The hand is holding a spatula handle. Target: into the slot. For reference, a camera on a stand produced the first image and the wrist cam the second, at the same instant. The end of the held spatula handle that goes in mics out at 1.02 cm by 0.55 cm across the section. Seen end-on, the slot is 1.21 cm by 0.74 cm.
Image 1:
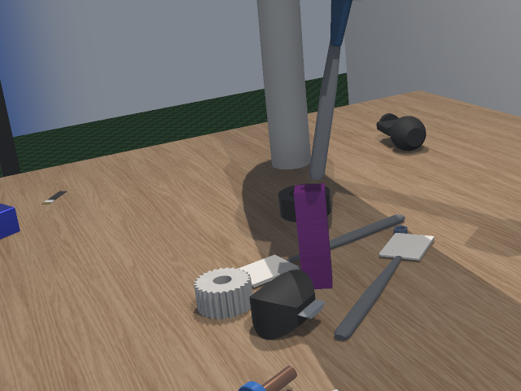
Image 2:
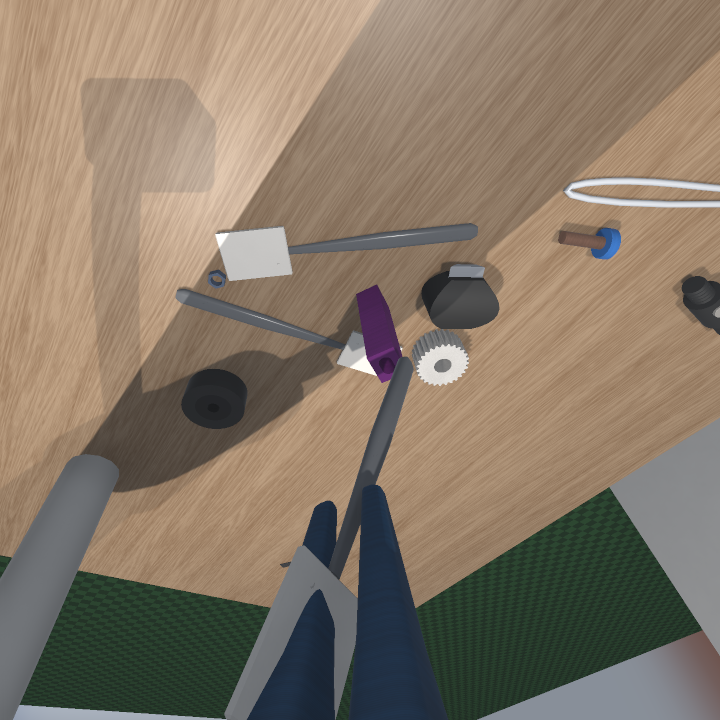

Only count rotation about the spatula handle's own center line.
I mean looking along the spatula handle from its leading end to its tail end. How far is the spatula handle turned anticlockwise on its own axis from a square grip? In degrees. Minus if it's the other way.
-9
